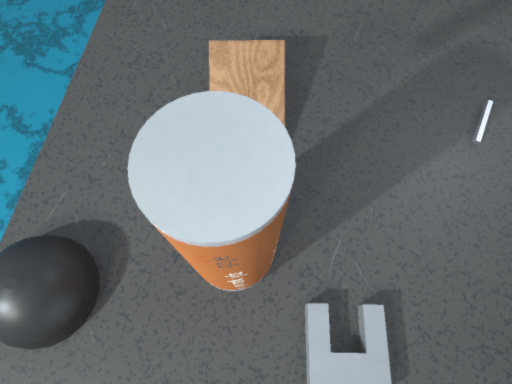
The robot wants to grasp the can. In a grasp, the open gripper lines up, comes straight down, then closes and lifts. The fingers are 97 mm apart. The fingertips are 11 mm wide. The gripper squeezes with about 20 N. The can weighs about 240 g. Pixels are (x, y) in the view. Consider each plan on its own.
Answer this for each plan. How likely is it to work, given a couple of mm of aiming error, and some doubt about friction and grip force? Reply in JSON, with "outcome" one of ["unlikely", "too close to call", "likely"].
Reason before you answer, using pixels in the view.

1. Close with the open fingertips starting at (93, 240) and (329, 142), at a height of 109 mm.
Way in: clear.
The fingers overlap it by 25 mm from their tips.
Width at the pads: 52 mm
Once gripped, the pads press on it head-on.
Weight: about 240 g
Center of mass: (226, 220), 2 mm horizontally from the middle of where it's gripped
The pads can hold that.
Answer: {"outcome": "likely"}

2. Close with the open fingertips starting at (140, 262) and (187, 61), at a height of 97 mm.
Way in: clear.
The fingers overlap it by 37 mm from their tips.
They only catch its edge, so the first finger pushes it aside.
Answer: {"outcome": "unlikely"}

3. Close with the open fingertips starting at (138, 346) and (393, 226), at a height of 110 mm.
Way in: clear.
Between the pads: nothing. They close 8 mm to the side of it.
Answer: {"outcome": "unlikely"}
